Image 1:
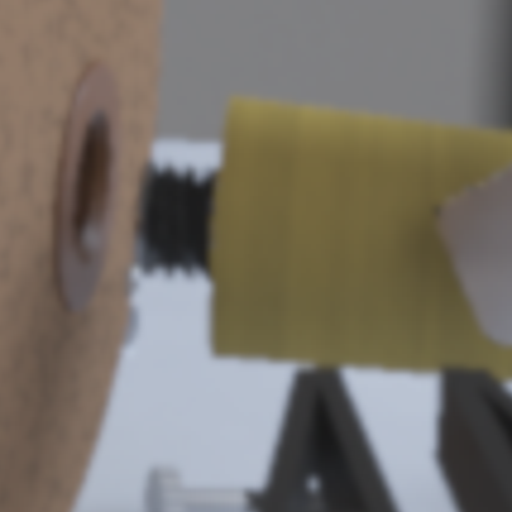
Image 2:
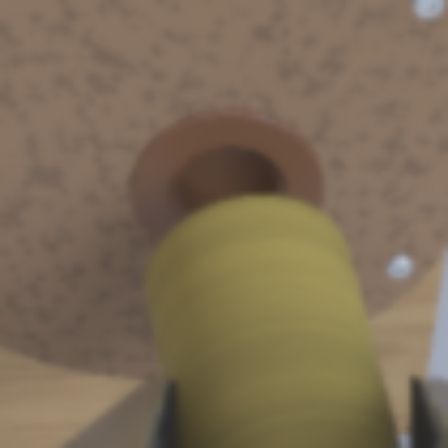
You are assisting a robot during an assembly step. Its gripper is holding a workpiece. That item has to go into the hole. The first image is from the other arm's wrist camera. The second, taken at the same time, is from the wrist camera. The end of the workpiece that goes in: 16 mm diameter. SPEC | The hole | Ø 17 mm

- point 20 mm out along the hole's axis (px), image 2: (234, 277)
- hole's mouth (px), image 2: (228, 196)
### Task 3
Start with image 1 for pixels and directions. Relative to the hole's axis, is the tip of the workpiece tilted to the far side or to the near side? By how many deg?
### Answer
near side, 5 degrees
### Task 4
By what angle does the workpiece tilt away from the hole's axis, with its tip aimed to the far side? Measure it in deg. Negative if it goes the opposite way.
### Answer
-5
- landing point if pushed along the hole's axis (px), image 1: (93, 210)
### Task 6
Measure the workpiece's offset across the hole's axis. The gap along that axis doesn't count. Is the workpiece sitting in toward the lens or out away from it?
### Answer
out
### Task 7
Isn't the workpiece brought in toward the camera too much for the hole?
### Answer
No
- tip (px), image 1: (141, 216)
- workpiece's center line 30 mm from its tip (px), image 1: (375, 241)
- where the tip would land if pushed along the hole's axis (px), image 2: (236, 211)
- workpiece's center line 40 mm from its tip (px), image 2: (281, 418)
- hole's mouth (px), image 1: (92, 186)
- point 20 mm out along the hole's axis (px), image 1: (244, 205)
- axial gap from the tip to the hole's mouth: 6.5 mm
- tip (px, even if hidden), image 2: (238, 236)
